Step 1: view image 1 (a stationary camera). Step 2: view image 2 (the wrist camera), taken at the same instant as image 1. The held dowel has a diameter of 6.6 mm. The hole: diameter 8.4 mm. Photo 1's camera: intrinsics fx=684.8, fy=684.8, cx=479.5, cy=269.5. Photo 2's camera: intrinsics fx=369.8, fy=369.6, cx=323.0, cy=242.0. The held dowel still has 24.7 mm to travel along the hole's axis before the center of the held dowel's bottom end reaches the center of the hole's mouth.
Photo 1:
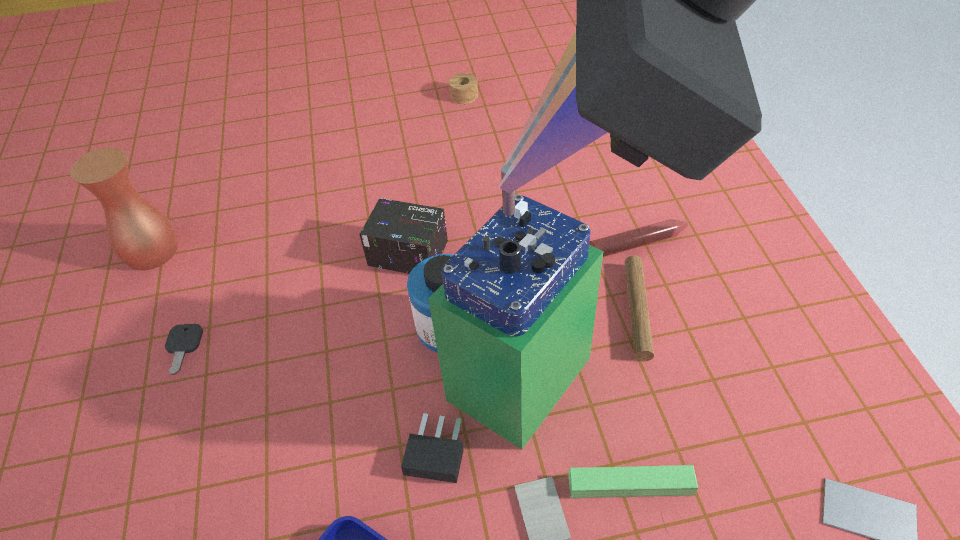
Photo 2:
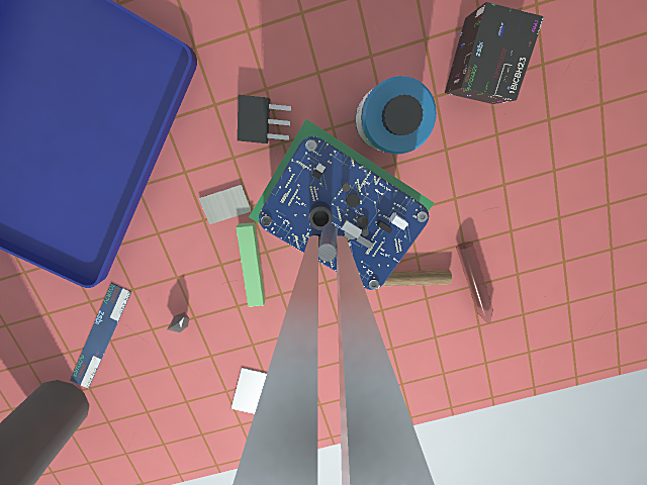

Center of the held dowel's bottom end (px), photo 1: [509, 211]
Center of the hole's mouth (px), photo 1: [509, 247]
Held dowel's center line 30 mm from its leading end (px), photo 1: [507, 170]
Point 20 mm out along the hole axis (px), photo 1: [509, 222]
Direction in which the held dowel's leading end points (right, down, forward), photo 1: [0.06, 0.60, 0.80]
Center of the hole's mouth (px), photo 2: [320, 218]
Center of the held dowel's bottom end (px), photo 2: [329, 230]
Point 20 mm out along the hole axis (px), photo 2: [321, 228]
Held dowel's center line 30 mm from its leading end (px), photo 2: [327, 251]
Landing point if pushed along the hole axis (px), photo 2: [328, 218]
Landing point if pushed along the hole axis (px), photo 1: [509, 242]
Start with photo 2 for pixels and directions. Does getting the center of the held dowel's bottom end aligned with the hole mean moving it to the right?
No
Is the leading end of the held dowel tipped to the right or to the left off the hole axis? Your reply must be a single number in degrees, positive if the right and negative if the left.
4
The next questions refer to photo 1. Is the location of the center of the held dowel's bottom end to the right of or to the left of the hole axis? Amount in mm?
Right, 0.1 mm
